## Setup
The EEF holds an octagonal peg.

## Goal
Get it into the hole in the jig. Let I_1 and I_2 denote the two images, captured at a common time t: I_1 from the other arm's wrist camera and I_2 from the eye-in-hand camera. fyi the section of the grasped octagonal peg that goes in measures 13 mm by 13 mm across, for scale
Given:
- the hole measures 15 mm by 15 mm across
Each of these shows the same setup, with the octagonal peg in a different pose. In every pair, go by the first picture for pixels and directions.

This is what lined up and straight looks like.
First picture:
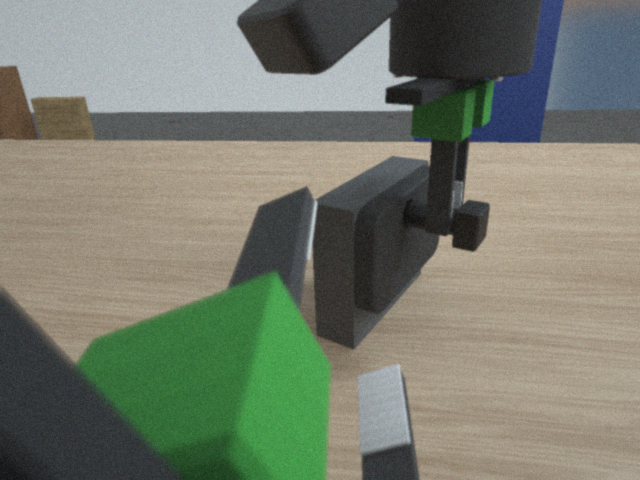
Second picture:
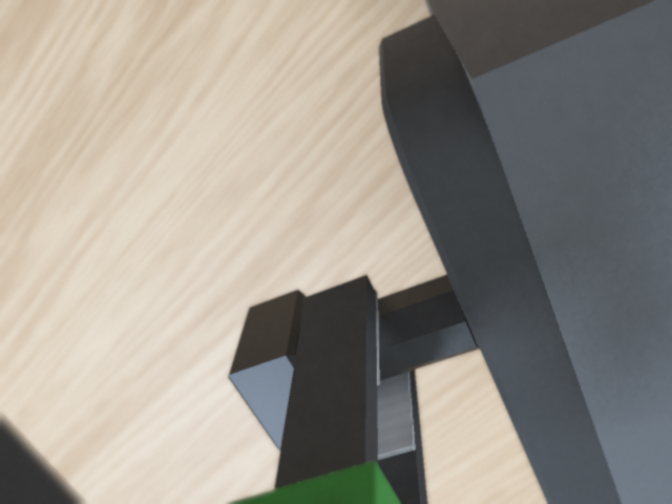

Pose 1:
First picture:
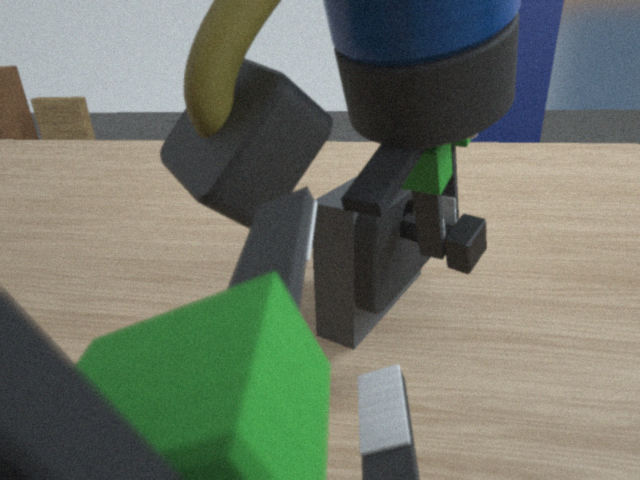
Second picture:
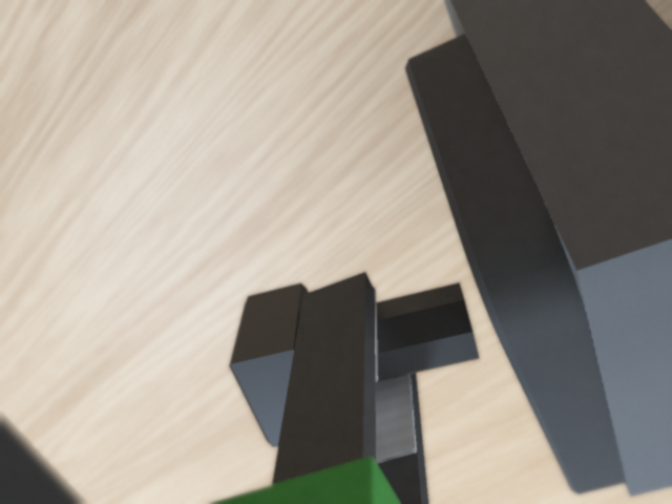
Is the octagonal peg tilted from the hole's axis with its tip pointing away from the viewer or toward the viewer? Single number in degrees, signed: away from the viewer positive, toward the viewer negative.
+7
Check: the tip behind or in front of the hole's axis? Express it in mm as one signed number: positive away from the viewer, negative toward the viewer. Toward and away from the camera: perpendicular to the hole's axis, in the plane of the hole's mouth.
-11.5
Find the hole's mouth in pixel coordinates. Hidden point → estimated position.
(408, 213)

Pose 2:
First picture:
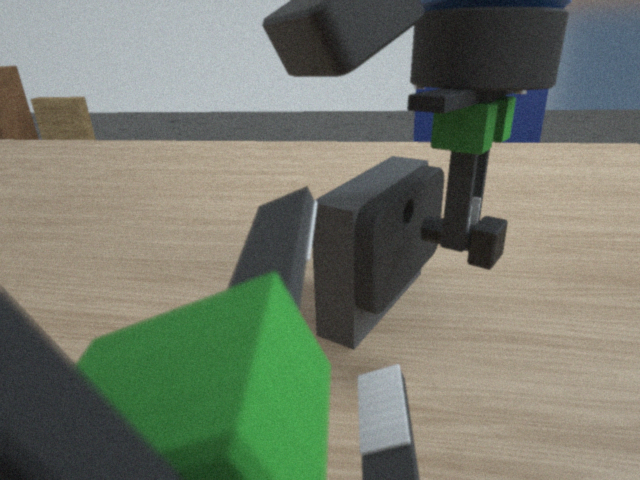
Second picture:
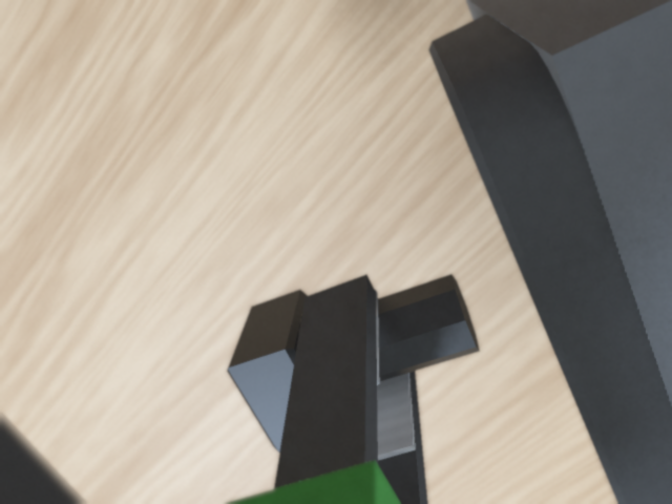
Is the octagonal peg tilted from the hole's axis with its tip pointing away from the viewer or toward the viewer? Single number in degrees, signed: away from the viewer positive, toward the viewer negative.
+3
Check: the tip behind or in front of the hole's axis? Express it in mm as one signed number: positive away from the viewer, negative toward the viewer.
+0.9
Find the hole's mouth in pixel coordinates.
(408, 213)

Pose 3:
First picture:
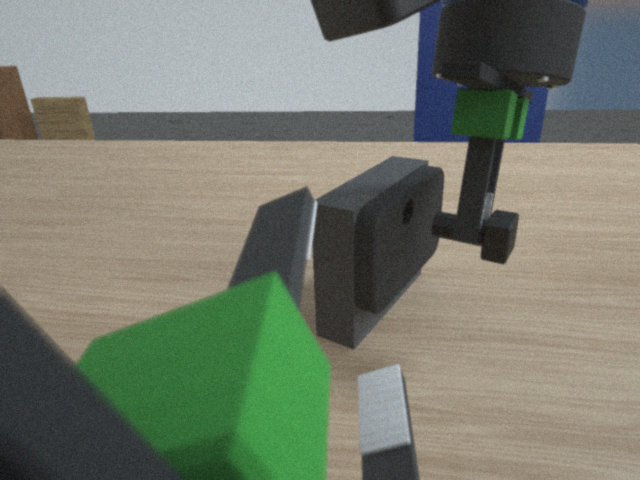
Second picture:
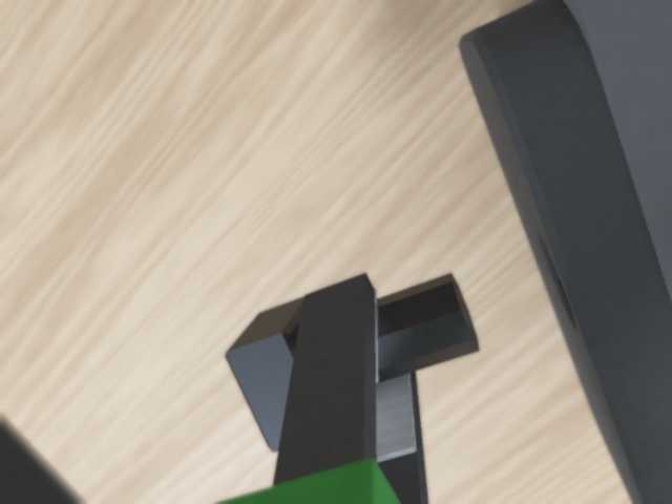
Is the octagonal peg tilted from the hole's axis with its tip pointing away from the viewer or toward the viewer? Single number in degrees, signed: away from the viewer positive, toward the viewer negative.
0
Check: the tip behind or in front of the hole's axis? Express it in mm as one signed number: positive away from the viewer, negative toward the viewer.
+3.0
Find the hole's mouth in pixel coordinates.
(408, 213)

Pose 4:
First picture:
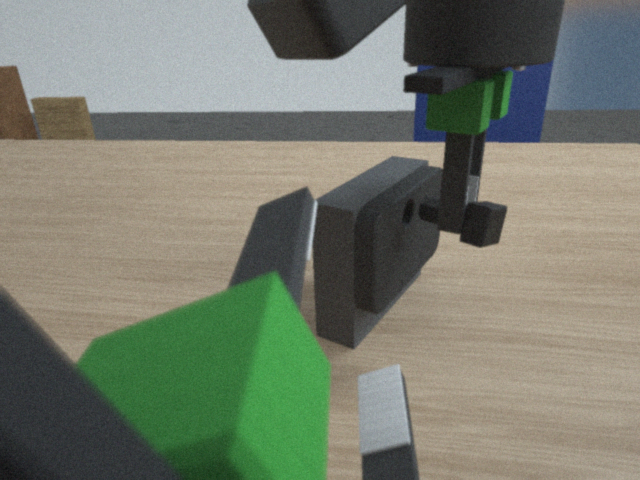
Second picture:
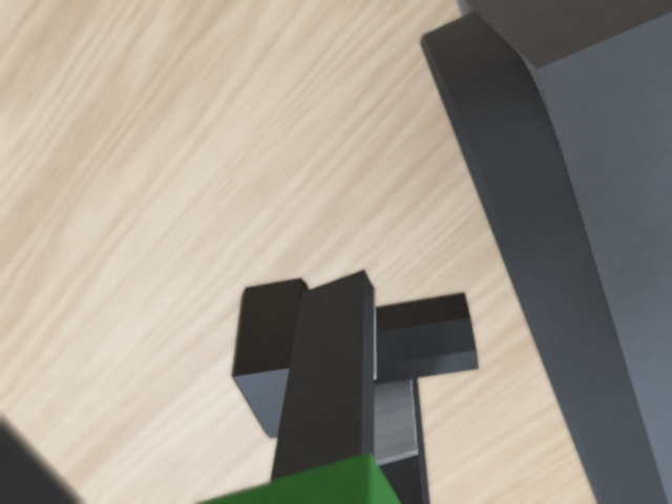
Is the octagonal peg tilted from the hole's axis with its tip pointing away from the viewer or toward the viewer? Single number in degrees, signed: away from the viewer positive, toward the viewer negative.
+11
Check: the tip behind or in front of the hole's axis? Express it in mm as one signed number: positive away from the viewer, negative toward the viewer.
-1.4
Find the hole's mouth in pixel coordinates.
(408, 213)

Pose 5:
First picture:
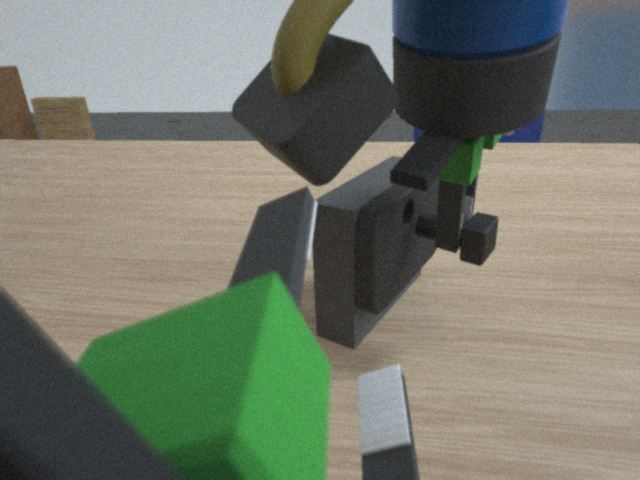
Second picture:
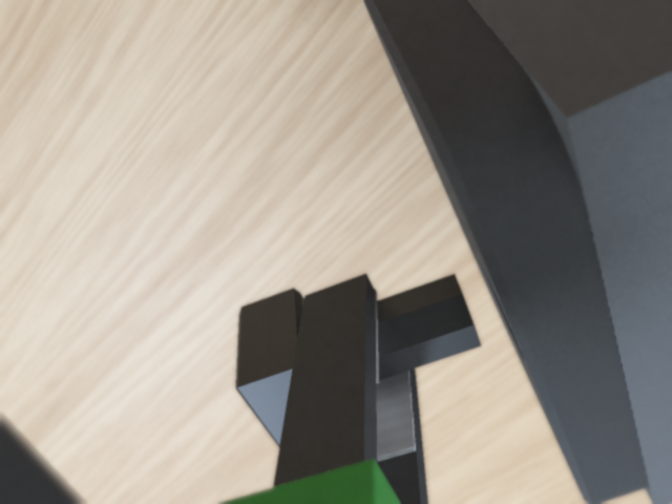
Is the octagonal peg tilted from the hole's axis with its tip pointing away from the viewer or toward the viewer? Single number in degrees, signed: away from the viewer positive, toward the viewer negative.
+4
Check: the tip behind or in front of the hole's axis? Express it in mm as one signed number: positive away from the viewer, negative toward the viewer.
+8.8
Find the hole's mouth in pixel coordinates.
(408, 213)
